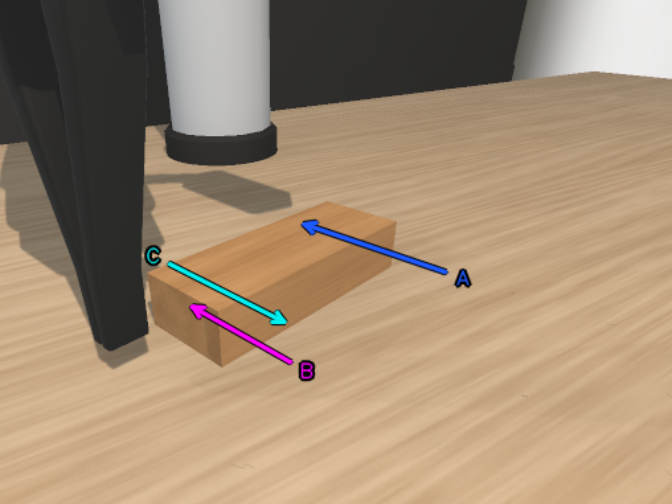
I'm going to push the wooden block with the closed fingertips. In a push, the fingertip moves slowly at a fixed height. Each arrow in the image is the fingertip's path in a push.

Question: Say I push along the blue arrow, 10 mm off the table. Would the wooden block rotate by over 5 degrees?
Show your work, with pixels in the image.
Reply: The push goes from (445, 272) to (304, 224).
In the image, it goes mostly left.
The center of mass is at (284, 269).
The push's line passes above the center of mass.
Pushing left, above the center of mass, turns it counterclockwise.
Answer: Yes.
